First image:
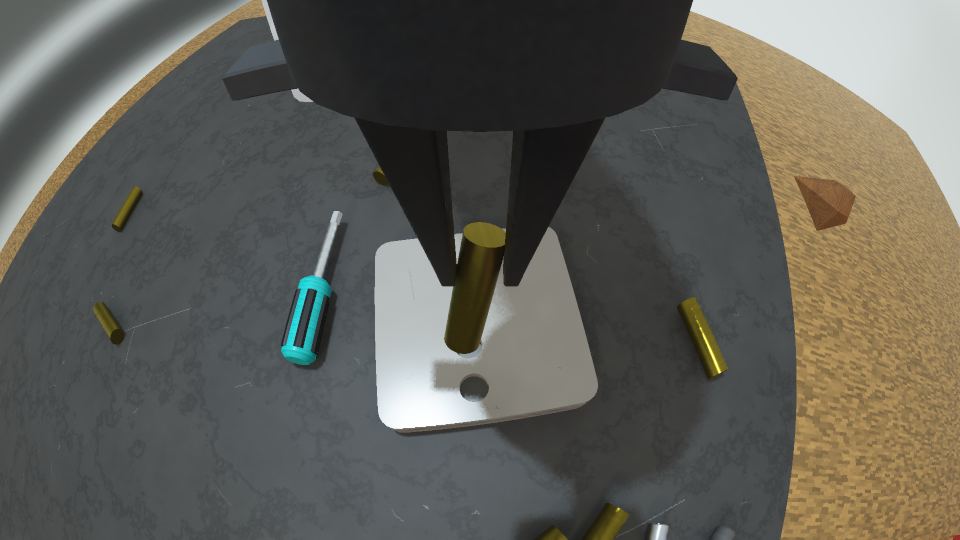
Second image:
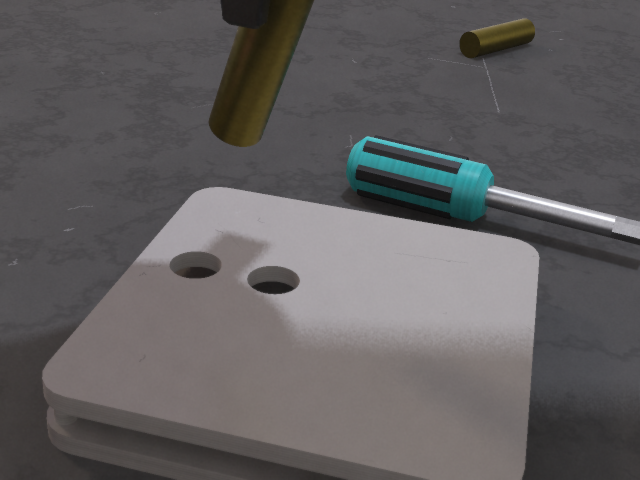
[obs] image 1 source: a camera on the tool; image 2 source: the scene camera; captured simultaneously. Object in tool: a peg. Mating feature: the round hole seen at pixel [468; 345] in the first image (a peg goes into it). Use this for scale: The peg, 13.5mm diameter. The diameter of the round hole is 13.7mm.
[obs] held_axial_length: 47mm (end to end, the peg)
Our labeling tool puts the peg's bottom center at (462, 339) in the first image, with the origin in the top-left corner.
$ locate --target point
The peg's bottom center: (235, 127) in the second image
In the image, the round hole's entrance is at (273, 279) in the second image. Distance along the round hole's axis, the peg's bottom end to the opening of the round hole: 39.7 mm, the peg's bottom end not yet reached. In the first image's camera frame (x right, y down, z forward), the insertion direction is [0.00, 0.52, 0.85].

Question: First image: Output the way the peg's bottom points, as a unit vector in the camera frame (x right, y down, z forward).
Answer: [-0.18, 0.78, 0.60]

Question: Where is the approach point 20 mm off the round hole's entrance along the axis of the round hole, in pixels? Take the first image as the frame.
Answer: (466, 329)

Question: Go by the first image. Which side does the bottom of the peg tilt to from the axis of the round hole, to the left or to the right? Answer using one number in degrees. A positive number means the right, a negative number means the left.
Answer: -13

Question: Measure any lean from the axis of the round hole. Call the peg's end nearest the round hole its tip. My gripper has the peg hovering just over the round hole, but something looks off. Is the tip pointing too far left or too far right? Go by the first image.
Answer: Too far left.

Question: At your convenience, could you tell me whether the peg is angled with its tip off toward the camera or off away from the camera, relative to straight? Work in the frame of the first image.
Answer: Toward

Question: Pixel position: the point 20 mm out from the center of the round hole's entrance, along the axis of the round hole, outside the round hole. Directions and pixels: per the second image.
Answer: (276, 211)

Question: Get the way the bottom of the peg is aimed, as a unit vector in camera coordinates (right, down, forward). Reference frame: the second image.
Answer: [-0.32, 0.63, 0.71]

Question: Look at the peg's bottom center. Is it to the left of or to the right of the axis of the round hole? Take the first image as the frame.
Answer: Left

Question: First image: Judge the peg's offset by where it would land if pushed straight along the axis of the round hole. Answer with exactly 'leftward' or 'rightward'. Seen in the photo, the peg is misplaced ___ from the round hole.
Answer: leftward

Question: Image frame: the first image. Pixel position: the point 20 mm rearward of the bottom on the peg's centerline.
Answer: (470, 301)

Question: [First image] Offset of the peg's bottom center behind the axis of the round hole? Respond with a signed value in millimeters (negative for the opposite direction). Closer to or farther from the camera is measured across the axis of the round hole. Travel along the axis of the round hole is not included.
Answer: -12.1

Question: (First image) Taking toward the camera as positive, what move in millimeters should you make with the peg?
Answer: -12.1 mm

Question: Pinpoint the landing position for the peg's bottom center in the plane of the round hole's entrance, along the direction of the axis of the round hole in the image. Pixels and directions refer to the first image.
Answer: (465, 369)

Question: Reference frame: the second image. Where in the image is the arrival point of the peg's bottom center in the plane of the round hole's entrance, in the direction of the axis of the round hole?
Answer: (232, 266)

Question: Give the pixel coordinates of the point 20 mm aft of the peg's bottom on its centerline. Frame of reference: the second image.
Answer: (258, 63)
